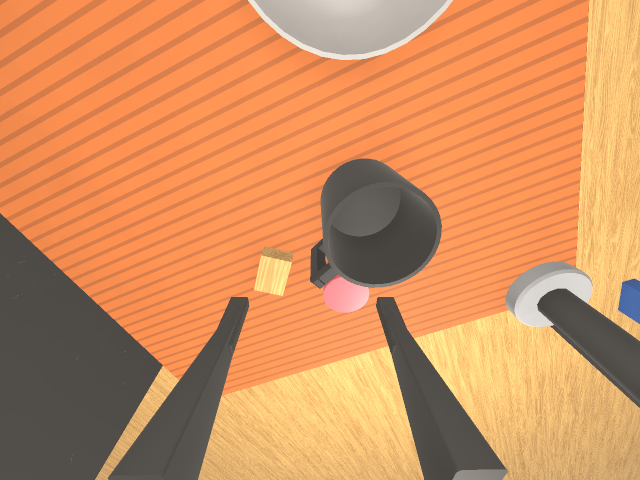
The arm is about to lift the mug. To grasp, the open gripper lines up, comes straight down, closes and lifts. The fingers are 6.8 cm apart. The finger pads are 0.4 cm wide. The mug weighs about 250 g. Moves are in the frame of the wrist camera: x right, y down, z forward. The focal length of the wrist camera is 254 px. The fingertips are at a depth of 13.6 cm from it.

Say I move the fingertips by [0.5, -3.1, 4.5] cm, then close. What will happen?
The fingers miss it, and close on air.

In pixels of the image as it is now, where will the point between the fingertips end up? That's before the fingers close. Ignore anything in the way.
[322, 242]

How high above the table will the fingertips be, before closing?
9.6 cm
